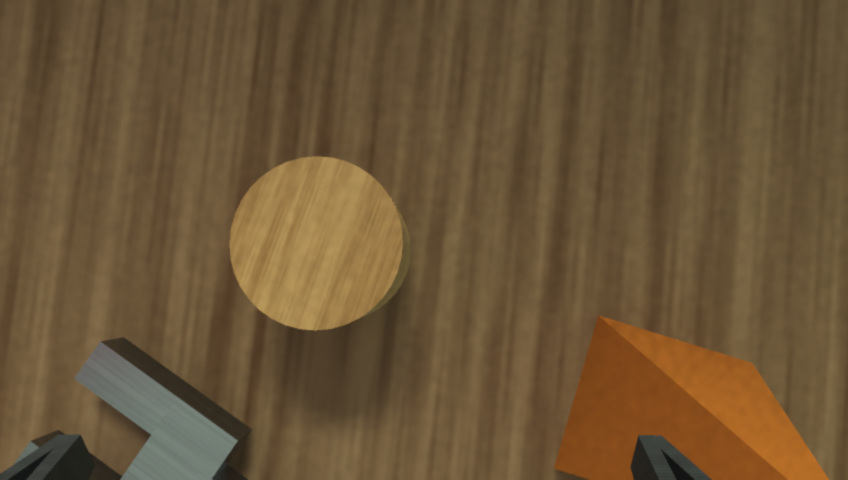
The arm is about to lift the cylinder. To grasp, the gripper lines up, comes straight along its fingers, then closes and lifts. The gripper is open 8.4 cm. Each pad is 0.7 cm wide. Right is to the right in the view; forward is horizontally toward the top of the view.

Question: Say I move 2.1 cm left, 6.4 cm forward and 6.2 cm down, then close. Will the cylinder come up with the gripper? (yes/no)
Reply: no

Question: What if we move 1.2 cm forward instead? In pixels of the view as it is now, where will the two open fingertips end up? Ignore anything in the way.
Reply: [91, 373] and [632, 372]

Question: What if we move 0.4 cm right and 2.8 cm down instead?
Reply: [189, 409] and [606, 410]
